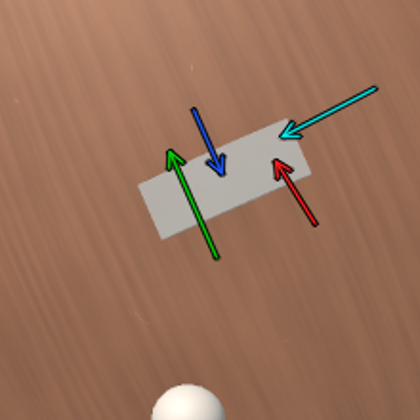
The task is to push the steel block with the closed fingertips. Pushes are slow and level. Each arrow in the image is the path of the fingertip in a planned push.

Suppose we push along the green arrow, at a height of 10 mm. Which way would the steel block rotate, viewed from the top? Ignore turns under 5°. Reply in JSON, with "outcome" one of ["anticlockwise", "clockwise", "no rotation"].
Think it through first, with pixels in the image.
The push goes from (216, 257) to (169, 151).
In the image, it goes mostly up.
The center of mass is at (225, 179).
The push's line passes left of the center of mass.
Pushing up, left of the center of mass, turns it clockwise.
Answer: {"outcome": "clockwise"}
